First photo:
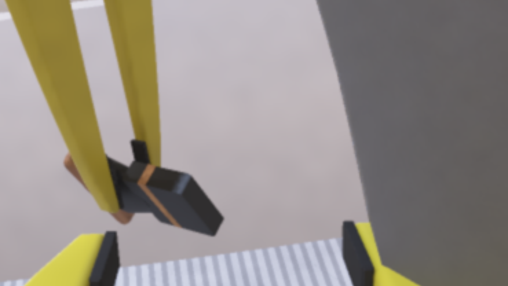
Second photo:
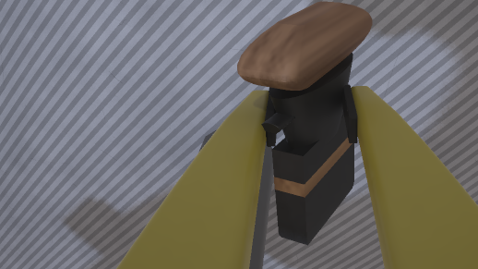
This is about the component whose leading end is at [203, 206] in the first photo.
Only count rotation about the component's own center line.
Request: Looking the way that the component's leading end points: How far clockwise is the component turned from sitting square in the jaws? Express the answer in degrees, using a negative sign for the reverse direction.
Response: 28
